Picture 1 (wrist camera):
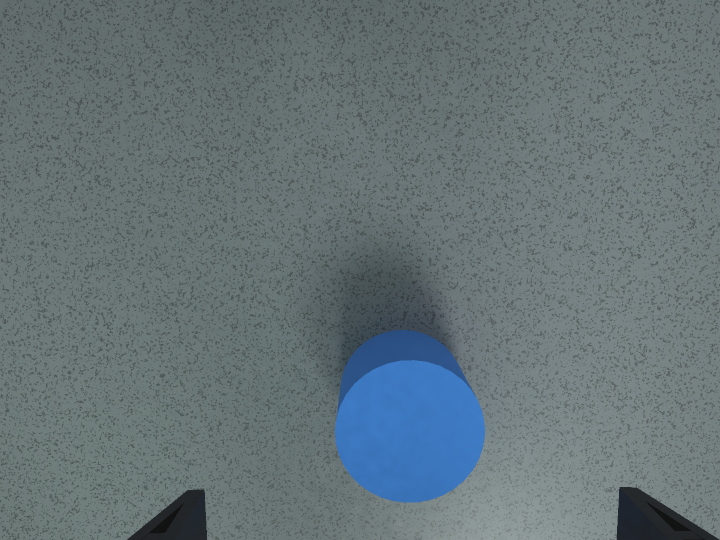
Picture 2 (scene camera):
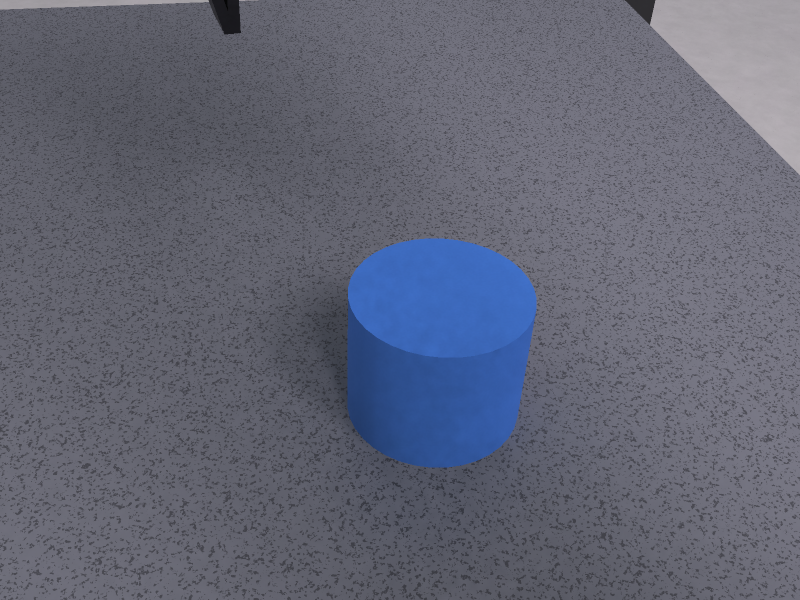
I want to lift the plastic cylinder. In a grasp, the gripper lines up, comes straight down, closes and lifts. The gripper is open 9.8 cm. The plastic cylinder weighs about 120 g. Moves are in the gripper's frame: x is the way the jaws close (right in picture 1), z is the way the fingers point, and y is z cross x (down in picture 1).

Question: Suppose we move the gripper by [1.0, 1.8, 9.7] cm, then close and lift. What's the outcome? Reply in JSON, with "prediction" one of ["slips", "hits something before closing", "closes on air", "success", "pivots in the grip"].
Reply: {"prediction": "success"}
